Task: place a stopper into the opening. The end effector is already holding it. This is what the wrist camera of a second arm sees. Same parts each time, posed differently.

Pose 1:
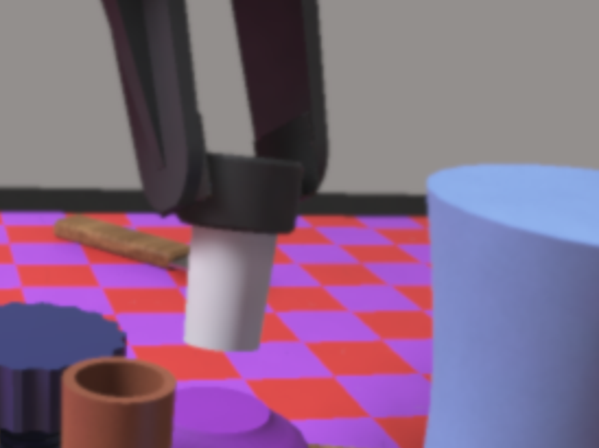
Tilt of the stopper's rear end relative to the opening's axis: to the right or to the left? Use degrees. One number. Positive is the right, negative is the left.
2

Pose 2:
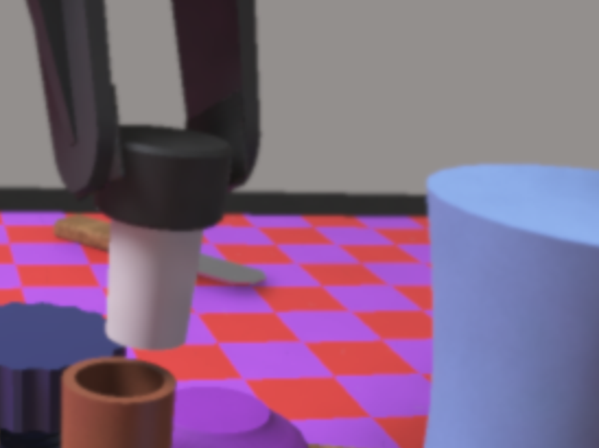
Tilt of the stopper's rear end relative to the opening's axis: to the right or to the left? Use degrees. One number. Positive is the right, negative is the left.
2

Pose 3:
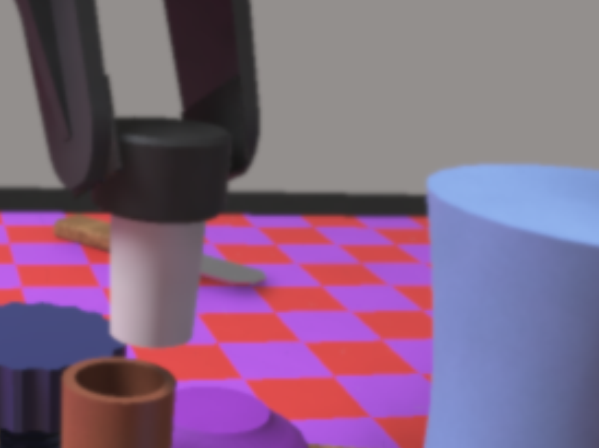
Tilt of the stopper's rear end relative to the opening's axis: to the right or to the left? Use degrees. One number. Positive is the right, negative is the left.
0

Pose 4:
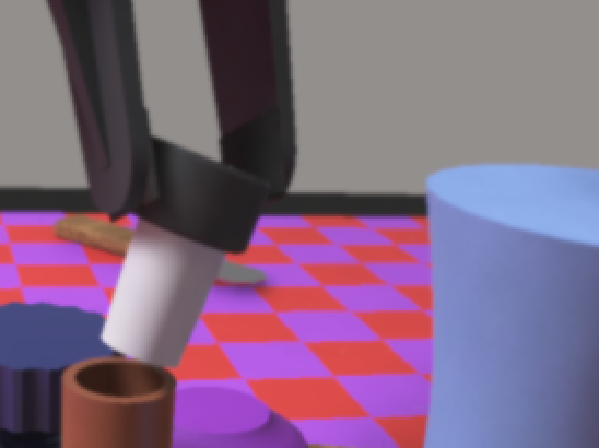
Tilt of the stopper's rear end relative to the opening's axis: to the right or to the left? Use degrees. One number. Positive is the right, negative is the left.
17

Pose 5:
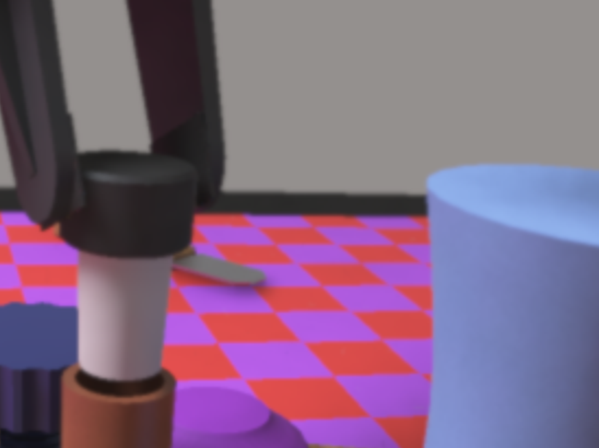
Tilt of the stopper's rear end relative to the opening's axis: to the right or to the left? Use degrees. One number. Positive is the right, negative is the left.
0
